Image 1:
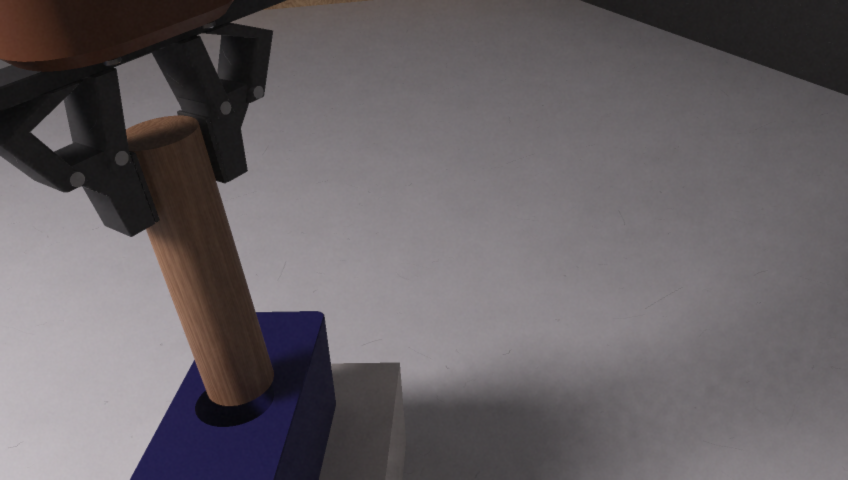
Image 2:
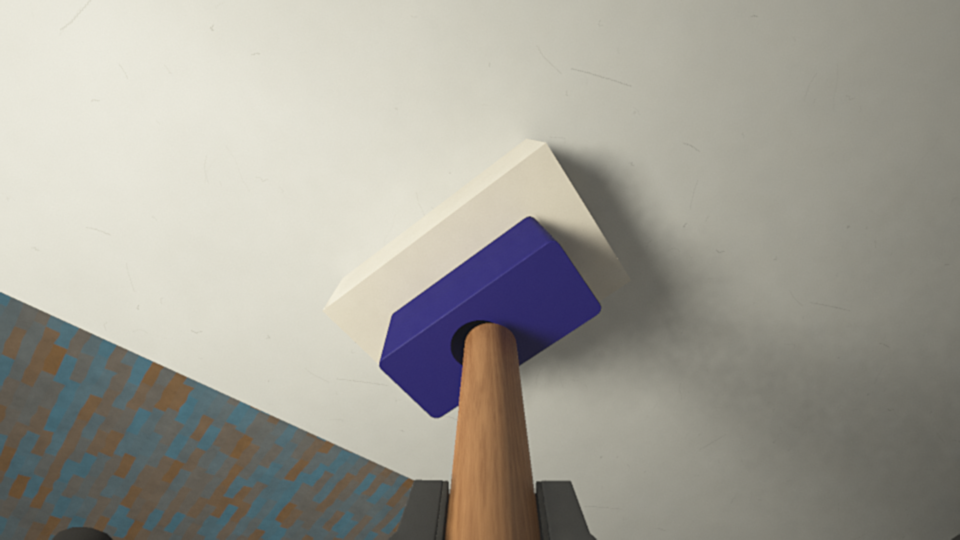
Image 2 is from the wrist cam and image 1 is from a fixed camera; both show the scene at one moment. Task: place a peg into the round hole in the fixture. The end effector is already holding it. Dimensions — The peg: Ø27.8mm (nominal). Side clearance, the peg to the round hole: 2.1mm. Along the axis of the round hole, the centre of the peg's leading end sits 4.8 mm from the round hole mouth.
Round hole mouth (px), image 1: (234, 400)
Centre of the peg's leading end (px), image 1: (240, 381)
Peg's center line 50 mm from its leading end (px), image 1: (208, 284)
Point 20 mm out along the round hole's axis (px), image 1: (226, 360)
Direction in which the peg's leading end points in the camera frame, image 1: [0.11, 0.84, 0.53]
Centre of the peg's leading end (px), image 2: (490, 345)
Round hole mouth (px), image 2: (479, 345)
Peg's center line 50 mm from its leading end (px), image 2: (491, 411)
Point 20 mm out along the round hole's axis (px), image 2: (482, 366)
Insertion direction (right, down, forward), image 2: [-0.09, -0.36, 0.93]
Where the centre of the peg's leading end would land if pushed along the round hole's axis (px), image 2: (489, 340)
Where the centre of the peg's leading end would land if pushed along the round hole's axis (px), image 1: (242, 390)
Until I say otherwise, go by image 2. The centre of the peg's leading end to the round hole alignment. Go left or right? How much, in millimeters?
Left, 6.3 mm
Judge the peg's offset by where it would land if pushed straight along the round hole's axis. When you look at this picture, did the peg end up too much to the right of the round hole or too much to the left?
right
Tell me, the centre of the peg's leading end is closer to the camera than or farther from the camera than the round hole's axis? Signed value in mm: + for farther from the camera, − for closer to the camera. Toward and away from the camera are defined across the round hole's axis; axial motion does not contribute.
-1.5
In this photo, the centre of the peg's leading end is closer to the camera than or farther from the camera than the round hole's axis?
Closer
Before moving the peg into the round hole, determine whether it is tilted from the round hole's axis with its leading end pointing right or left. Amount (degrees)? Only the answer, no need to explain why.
Right, 6°
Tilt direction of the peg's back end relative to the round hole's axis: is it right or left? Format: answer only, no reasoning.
Left
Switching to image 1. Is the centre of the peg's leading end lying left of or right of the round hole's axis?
Right
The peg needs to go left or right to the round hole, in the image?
Left
